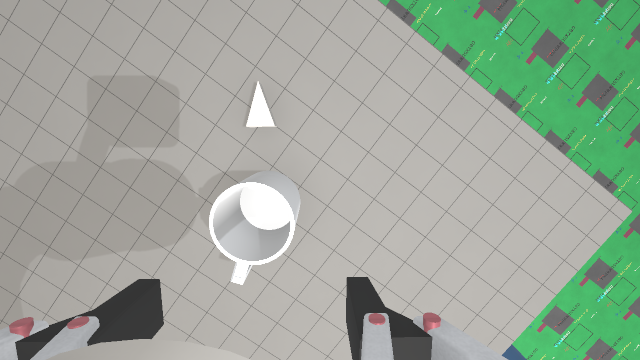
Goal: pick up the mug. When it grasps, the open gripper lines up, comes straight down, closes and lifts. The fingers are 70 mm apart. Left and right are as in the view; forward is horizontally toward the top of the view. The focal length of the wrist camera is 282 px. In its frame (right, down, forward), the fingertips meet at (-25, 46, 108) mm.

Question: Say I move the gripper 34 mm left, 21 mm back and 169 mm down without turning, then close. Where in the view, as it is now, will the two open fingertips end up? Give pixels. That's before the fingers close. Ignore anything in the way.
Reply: (221, 224) and (293, 223)

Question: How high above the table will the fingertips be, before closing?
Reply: 57 mm

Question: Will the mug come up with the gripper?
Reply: No.

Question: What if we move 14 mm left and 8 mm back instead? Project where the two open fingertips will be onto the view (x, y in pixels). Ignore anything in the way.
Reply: (126, 321) and (309, 319)

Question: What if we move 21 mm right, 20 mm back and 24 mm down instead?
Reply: (238, 311) and (385, 309)
